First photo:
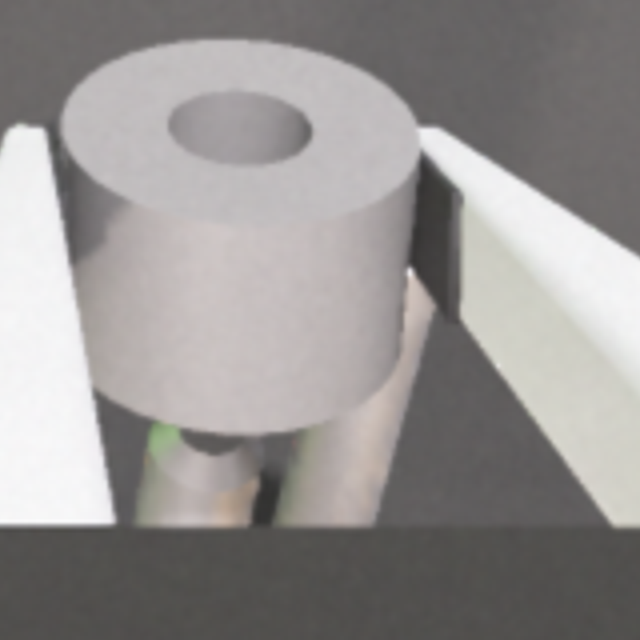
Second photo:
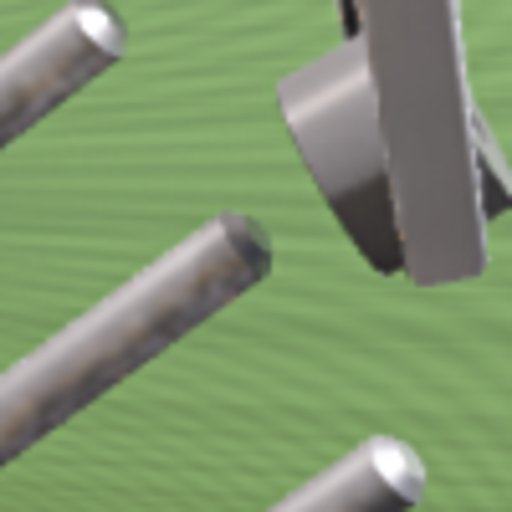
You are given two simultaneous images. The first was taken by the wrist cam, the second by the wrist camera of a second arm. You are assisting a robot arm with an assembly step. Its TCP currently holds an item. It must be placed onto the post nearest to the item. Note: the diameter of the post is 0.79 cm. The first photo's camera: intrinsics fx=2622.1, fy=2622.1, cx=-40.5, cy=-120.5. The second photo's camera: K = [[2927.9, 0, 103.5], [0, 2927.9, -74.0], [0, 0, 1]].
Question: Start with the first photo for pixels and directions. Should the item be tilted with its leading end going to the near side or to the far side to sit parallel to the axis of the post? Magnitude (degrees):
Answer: 9.2° to the far side
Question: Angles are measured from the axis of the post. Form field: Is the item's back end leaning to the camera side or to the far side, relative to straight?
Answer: The back end leans 9.2° to the far side.
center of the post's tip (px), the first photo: (210, 429)
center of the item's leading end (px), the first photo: (228, 330)
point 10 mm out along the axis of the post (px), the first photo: (232, 326)
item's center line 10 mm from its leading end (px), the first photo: (235, 201)
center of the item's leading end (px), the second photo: (331, 179)
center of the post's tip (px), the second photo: (258, 233)
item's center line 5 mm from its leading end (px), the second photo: (374, 155)
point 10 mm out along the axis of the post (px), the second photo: (334, 178)
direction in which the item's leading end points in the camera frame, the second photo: [-0.85, 0.50, 0.16]
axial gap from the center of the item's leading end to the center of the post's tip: 10 mm
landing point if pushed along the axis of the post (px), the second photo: (258, 232)
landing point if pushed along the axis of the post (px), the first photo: (207, 429)
